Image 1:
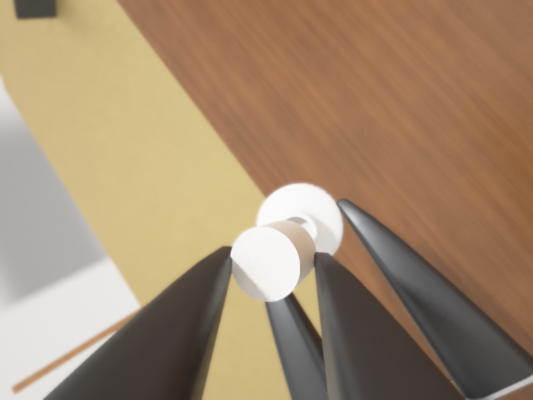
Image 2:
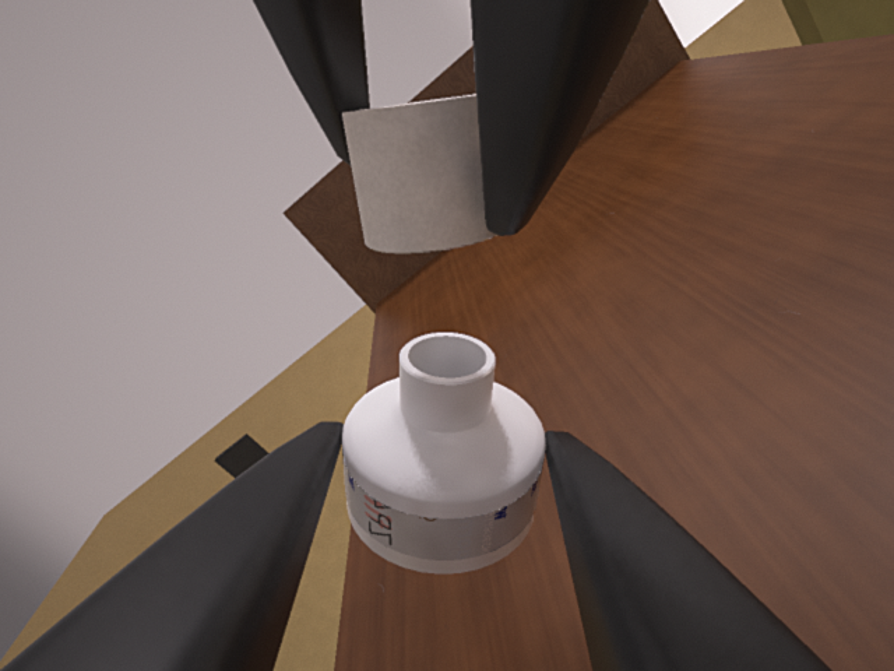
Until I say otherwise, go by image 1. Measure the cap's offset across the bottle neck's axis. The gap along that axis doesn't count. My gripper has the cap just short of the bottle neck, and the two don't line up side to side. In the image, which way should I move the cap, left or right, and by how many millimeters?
Right, 1.6 mm
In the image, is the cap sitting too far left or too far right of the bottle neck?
Left
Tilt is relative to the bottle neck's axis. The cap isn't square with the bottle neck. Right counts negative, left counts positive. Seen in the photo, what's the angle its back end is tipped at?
12°
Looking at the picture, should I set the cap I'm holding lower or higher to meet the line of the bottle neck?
higher
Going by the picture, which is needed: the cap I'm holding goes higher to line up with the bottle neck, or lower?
higher
